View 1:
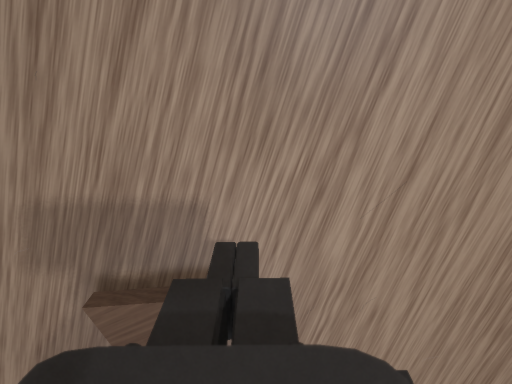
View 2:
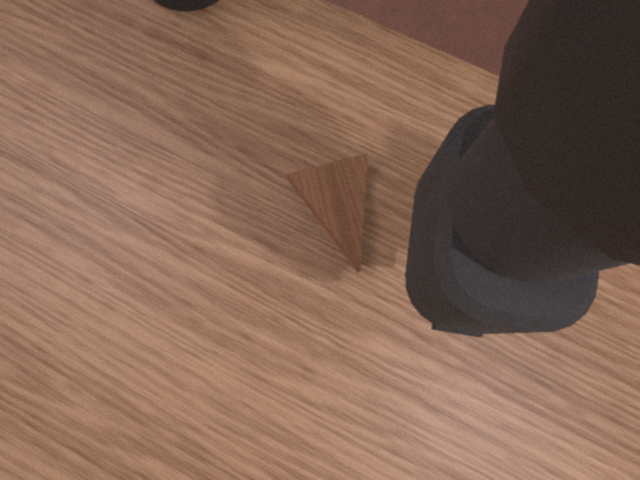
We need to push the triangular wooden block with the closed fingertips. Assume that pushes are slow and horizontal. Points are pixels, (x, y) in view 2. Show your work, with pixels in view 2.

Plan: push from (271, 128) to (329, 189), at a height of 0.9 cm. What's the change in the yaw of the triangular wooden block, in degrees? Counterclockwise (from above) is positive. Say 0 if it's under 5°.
Center of mass: (337, 200)
Looking along the push, its line passes 0.1 cm left of the center of mass.
That leaves almost no lever to turn it.
Answer: 0
